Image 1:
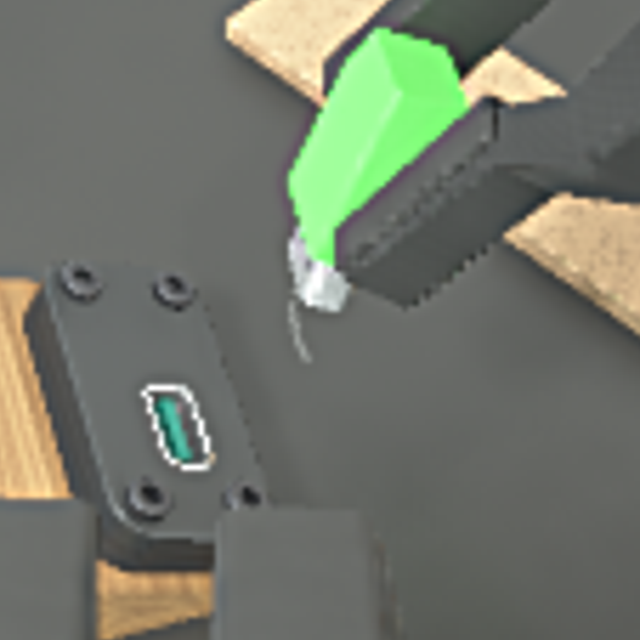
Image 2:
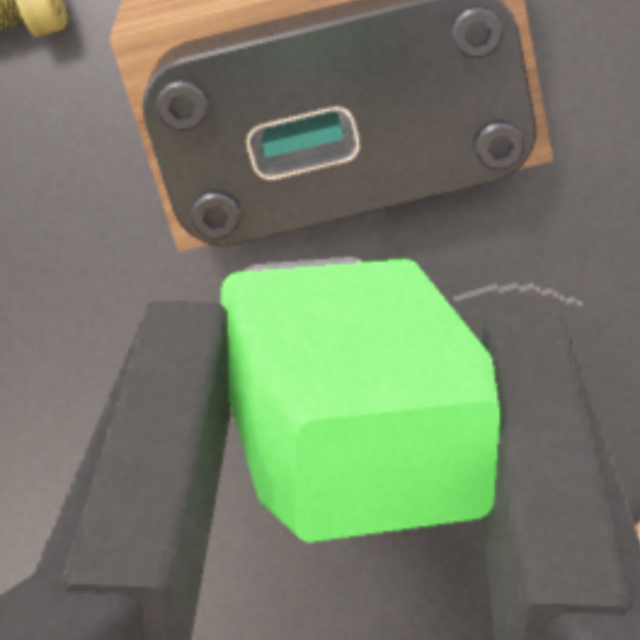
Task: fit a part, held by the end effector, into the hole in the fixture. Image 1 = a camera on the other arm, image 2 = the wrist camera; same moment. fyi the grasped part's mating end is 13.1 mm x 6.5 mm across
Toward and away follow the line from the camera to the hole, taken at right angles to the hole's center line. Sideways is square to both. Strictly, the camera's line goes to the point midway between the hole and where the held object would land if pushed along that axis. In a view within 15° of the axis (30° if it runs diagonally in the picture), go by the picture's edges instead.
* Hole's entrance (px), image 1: (178, 425)
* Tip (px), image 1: (315, 279)
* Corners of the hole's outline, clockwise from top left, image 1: (144, 386), (186, 388), (212, 465), (169, 463)
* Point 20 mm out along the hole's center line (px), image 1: (241, 337)
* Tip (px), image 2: (302, 289)
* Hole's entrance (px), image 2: (303, 143)
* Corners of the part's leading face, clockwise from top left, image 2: (238, 264), (365, 255), (364, 313), (239, 325)
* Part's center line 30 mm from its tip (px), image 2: (384, 445)
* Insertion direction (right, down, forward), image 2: [-0.06, -0.35, 0.94]
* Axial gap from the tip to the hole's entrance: 35.0 mm
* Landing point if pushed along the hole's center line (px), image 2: (295, 168)
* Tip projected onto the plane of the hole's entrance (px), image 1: (200, 436)

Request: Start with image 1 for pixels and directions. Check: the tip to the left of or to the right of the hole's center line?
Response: Right

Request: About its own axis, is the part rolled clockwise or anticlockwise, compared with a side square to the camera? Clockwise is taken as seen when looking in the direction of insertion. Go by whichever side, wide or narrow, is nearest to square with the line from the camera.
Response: Anticlockwise

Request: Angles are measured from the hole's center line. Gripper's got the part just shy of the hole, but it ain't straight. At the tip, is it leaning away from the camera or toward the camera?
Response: Toward

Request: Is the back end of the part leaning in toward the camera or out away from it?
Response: away

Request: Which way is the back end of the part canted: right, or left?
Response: It's canted left.

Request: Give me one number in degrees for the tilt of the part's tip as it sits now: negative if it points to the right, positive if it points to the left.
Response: -8°

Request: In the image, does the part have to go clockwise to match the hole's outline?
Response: No.

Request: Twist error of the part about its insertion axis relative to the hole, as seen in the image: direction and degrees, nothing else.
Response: clockwise 15°

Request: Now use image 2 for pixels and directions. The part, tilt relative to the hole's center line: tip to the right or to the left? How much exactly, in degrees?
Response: Left, 11 degrees

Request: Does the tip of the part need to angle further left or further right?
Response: Further right
